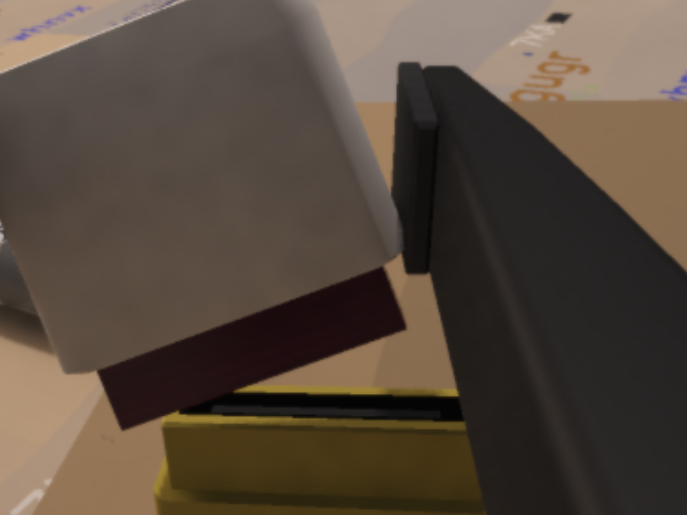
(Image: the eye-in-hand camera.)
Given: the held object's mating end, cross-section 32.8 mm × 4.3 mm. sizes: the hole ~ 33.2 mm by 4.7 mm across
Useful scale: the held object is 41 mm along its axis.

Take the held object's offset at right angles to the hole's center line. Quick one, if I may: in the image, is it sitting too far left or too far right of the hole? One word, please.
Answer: left
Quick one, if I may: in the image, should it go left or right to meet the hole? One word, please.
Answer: right
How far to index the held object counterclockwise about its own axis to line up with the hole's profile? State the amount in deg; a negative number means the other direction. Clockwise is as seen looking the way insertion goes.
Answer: -10
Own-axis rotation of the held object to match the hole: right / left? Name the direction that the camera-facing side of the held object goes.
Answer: Left
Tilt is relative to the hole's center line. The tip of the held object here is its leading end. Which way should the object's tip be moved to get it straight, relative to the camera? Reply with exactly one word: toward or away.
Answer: away
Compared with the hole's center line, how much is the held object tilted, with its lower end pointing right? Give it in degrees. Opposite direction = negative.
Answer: 16
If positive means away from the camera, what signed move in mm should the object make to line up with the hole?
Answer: +4.6 mm
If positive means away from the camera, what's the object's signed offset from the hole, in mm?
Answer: -4.6 mm
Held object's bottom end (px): (263, 374)
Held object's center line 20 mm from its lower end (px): (195, 204)
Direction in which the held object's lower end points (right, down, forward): [0.37, 0.93, 0.07]
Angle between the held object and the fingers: 107°
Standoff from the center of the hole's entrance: 8.0 mm
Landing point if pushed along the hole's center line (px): (271, 436)
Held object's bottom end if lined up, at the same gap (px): (317, 345)
